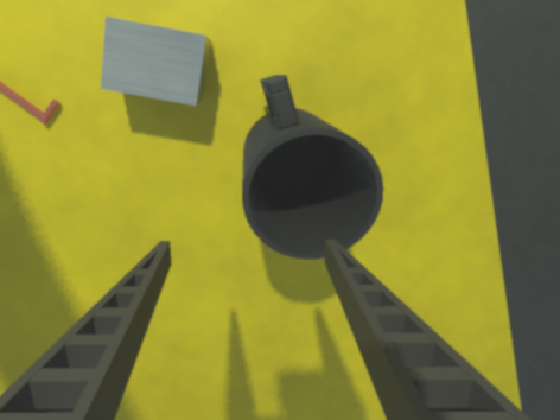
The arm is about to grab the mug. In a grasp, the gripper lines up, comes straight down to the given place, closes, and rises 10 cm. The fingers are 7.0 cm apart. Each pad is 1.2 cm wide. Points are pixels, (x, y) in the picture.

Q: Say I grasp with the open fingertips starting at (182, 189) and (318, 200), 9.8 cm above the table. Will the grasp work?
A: No
